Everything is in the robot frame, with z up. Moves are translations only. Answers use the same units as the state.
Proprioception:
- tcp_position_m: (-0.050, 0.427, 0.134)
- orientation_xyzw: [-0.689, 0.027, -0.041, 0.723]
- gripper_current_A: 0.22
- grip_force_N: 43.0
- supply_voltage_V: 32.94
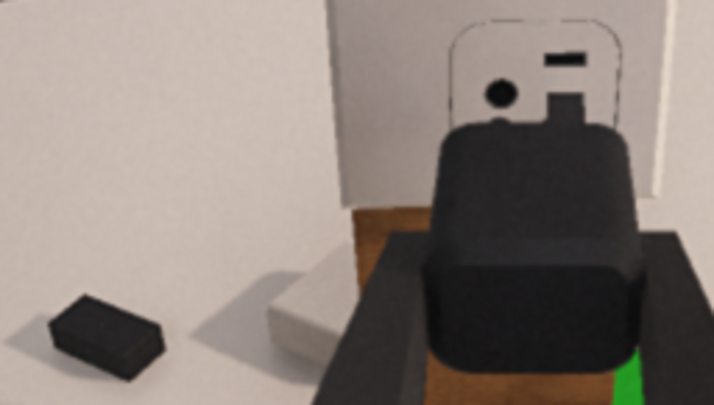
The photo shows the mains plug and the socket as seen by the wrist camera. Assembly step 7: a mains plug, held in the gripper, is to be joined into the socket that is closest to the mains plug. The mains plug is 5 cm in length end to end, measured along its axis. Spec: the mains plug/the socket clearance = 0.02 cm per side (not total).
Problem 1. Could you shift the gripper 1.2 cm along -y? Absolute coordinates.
(-0.050, 0.415, 0.134)
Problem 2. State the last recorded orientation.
[-0.689, 0.027, -0.041, 0.723]
